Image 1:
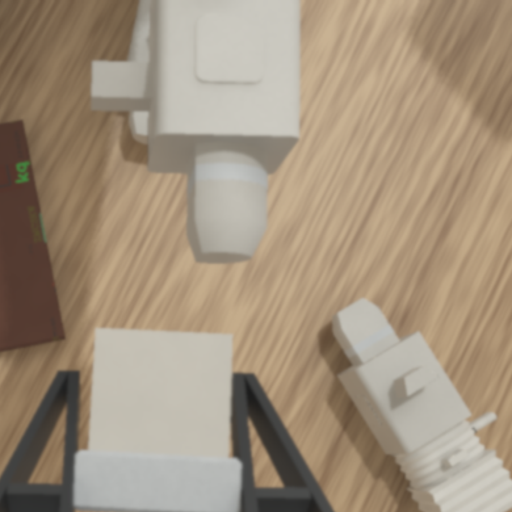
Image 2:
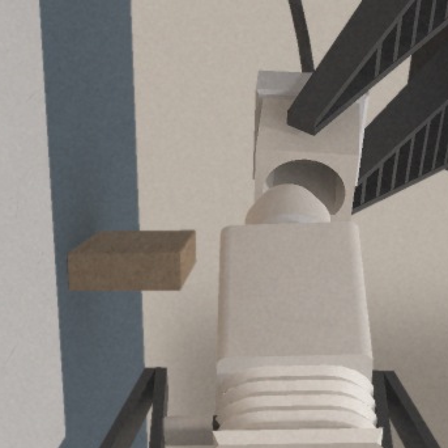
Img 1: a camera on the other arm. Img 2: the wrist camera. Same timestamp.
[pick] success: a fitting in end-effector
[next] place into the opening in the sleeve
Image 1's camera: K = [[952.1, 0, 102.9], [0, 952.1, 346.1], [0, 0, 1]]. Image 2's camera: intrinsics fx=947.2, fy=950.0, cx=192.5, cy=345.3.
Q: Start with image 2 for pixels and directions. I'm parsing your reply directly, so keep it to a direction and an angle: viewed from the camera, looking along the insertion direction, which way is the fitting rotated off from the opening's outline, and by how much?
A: counterclockwise 3°

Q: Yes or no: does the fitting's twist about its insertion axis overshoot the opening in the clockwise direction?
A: No

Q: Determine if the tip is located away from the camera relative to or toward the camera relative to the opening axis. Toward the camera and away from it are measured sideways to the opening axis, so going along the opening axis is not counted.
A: toward

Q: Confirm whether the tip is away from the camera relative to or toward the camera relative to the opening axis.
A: toward

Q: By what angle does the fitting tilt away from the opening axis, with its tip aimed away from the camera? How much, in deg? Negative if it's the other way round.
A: -2

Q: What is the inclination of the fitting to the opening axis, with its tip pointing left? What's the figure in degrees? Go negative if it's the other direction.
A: +5

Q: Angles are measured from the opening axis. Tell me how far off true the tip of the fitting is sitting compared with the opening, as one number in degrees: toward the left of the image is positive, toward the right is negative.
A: 5°

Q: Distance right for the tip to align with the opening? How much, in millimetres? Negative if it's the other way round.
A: +2.7

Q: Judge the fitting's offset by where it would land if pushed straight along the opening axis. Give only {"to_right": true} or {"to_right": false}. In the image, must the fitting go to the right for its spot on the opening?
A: {"to_right": true}
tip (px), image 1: (217,258)
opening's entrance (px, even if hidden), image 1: (162,343)
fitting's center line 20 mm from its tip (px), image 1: (219,124)
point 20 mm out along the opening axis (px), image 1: (168,207)
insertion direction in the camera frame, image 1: [-0.06, 0.98, -0.17]
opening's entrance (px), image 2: (303,193)
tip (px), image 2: (286,206)
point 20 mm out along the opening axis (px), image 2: (297,267)
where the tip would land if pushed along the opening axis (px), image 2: (291,158)
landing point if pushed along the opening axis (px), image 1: (214,348)
